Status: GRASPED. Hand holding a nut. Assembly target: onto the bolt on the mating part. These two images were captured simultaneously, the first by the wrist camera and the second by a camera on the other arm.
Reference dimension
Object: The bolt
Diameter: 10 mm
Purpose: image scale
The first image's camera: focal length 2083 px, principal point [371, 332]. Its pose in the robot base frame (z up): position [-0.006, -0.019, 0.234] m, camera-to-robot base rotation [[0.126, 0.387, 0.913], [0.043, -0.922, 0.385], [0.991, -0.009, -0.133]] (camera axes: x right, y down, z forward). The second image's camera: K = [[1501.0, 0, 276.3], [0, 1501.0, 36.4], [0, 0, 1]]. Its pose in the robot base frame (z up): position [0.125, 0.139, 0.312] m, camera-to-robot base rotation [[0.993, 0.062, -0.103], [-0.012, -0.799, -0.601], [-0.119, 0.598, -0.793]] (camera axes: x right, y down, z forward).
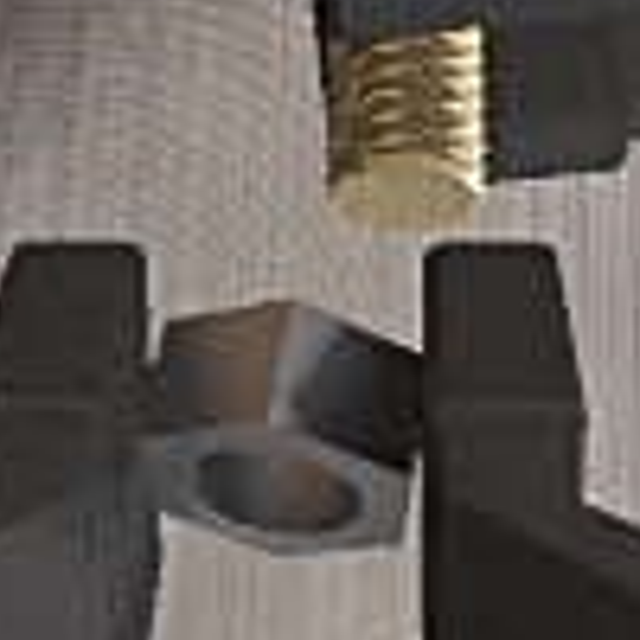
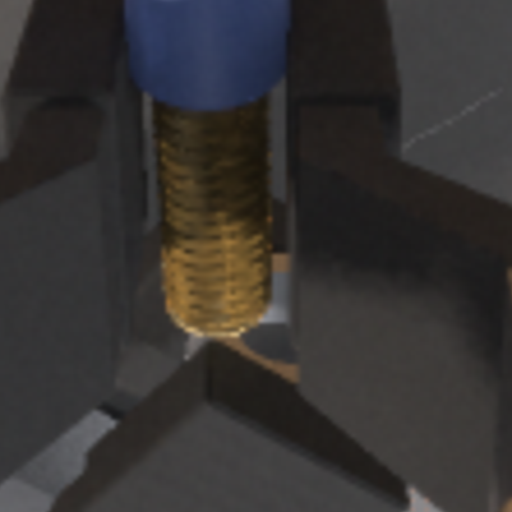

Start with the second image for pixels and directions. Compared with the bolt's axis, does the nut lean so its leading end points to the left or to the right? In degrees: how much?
right, 8 degrees
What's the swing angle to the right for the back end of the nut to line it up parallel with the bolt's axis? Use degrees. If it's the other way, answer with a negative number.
8
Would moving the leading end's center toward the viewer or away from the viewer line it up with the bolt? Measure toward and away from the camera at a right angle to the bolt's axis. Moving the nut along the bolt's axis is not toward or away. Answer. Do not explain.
toward
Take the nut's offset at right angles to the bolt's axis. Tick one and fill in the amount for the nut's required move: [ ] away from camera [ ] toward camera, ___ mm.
Toward camera, 6.5 mm
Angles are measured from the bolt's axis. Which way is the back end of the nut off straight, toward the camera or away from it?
Away from the camera, by 9°.
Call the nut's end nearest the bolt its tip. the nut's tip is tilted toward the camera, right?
yes
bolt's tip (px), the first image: [405, 199]
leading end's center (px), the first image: [297, 372]
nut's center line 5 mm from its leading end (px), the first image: [283, 442]
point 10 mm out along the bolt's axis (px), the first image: [405, 350]
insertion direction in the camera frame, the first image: [0.00, -0.92, 0.39]
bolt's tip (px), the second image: [219, 299]
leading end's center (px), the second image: [286, 316]
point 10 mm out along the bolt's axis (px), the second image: [222, 376]
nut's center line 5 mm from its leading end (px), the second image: [280, 346]
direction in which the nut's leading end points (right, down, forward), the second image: [0.13, -0.72, -0.68]
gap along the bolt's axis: 8.9 mm
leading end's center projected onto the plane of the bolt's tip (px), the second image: [286, 249]
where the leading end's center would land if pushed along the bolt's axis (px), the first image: [299, 243]
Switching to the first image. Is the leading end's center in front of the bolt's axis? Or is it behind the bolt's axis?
behind
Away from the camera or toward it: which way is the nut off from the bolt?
away
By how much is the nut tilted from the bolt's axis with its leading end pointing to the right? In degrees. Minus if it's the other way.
9
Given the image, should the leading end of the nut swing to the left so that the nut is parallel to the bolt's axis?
yes
